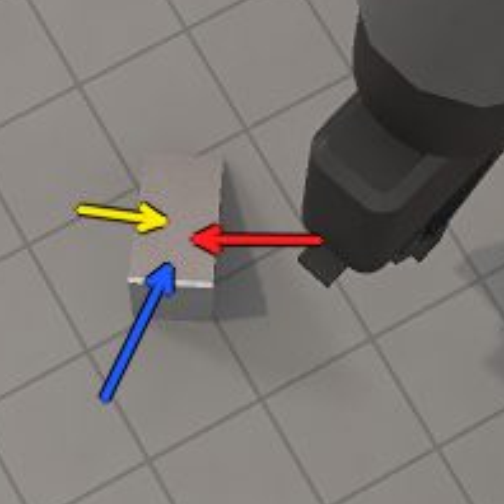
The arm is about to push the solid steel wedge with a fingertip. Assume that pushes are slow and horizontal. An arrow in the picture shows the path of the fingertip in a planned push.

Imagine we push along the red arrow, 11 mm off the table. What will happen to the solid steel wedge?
It slides, and turns counterclockwise by about 30° (seen from above).
